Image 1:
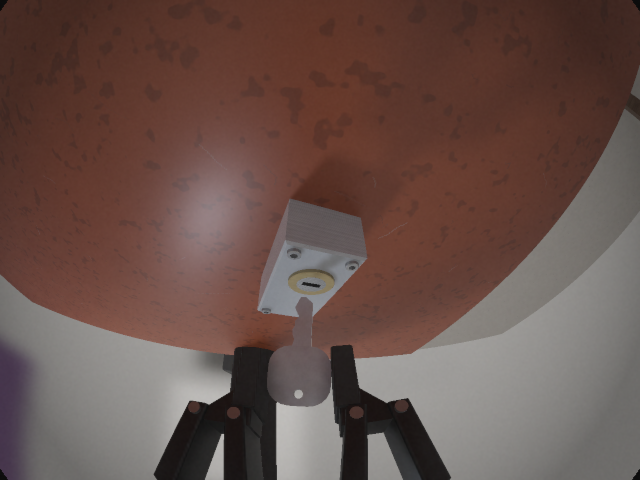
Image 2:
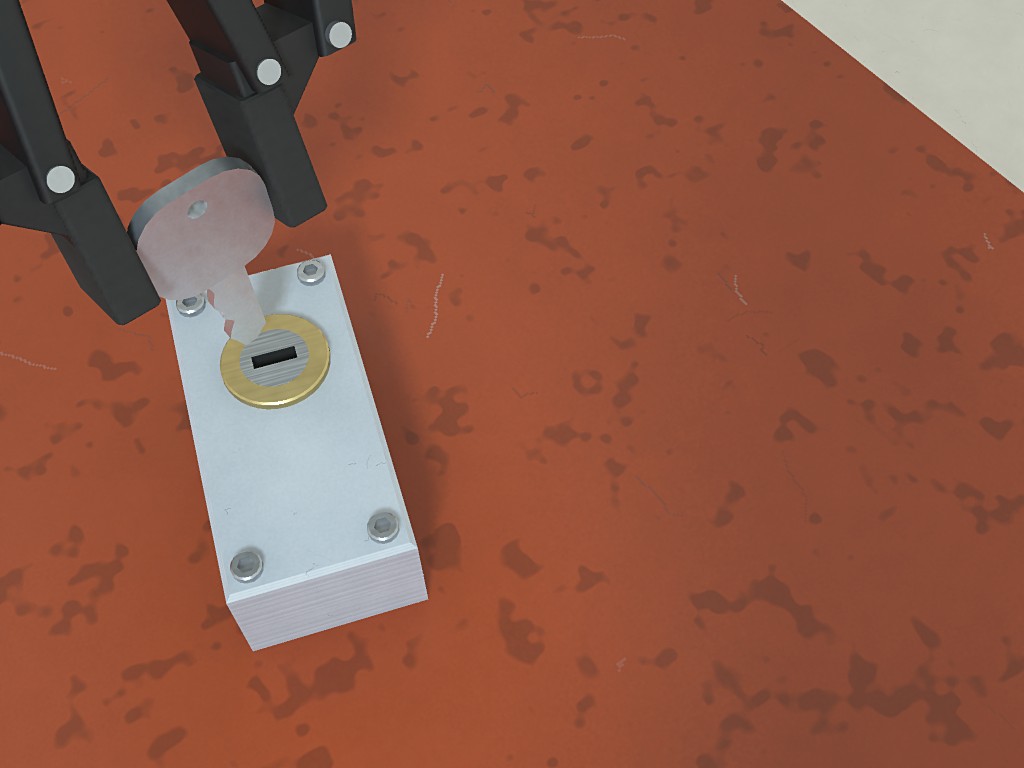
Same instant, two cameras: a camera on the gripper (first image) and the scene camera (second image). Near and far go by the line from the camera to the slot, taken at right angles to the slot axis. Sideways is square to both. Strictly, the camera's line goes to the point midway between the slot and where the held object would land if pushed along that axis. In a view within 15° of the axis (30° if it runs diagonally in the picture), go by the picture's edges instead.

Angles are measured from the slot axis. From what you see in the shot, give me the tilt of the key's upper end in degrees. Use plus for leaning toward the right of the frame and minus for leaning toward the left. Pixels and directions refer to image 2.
-2°
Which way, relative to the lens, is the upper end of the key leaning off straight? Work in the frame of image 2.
Toward the lens
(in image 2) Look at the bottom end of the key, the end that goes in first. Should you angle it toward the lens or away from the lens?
toward
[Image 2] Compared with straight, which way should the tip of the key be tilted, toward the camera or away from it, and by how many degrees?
Toward the camera, 2°
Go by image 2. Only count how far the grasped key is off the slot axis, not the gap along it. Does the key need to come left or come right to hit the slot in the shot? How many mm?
Right, 3.9 mm
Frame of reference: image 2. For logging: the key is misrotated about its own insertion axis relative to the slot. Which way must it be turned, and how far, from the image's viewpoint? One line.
clockwise 22 degrees
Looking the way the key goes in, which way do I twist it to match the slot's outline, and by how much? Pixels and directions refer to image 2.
Clockwise, 22°
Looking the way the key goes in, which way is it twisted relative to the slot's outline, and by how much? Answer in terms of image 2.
Counterclockwise, 22°
